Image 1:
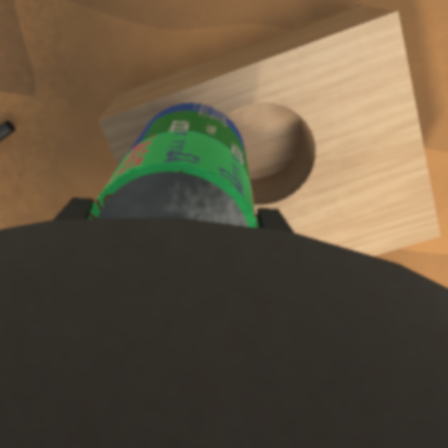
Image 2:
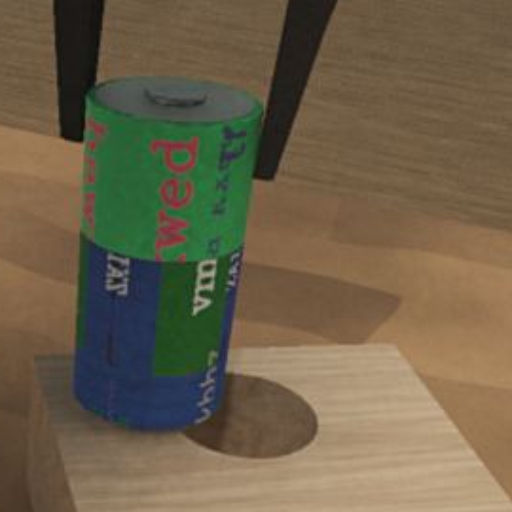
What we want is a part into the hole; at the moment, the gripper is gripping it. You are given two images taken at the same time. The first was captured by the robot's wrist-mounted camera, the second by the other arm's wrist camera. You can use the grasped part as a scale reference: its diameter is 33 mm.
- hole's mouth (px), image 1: (261, 156)
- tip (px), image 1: (191, 156)
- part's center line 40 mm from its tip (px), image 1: (180, 204)
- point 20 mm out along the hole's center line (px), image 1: (269, 181)
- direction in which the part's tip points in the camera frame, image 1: [0.04, -0.35, 0.94]
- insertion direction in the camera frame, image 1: [0.01, -0.40, 0.91]
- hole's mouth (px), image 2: (242, 413)
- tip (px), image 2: (146, 393)
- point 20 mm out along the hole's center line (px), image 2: (259, 332)
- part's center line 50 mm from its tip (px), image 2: (169, 159)
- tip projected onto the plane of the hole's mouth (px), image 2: (146, 397)
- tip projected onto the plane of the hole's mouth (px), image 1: (191, 154)
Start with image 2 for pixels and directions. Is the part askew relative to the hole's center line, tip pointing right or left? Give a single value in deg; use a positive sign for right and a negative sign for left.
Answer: 2.0
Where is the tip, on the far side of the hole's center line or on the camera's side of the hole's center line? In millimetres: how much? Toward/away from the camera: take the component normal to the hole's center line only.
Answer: far side, 0.4 mm
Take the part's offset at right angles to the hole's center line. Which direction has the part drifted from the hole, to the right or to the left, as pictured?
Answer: It has drifted to the left.
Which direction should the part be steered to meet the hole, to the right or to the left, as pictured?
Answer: It should be steered to the right.
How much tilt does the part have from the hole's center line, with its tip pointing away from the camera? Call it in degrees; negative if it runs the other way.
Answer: -3.6
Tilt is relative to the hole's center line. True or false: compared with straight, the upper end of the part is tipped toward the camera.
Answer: False
